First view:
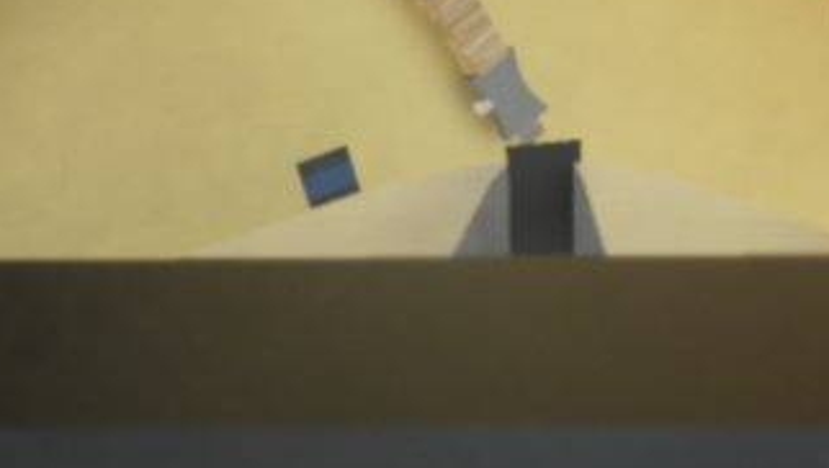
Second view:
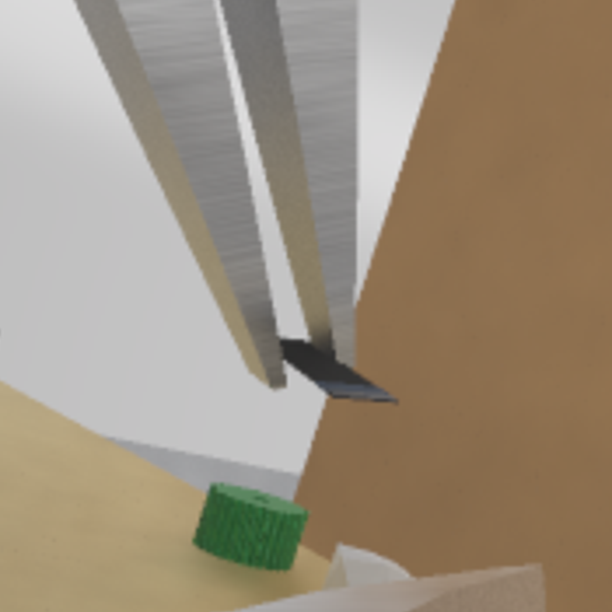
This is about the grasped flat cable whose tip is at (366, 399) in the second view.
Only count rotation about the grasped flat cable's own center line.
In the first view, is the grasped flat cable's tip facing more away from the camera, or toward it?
away

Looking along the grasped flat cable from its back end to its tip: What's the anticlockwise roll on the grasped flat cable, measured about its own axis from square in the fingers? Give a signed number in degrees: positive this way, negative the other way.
20
